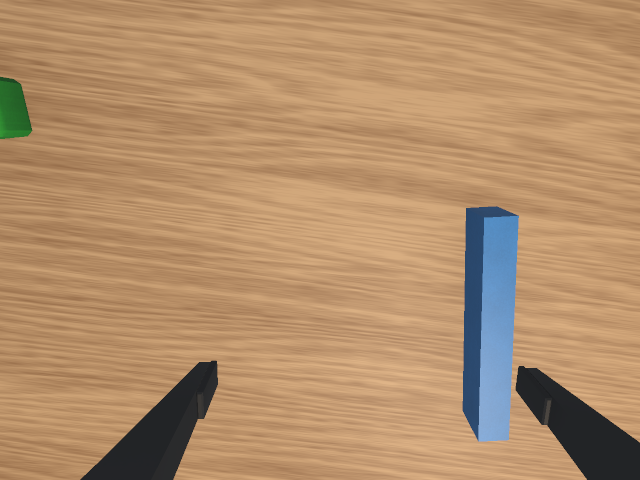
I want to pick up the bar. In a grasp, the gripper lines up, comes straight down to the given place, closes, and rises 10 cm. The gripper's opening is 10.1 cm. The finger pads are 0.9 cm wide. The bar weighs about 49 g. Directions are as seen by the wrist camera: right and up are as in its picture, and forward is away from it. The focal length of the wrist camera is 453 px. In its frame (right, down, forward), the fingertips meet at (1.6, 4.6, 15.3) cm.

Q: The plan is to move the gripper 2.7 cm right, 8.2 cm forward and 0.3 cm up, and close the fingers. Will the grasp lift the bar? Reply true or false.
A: false

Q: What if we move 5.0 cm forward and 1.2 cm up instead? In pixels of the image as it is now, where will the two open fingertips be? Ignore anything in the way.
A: (243, 313) and (467, 317)

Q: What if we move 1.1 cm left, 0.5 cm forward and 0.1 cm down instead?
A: (188, 371) and (477, 376)
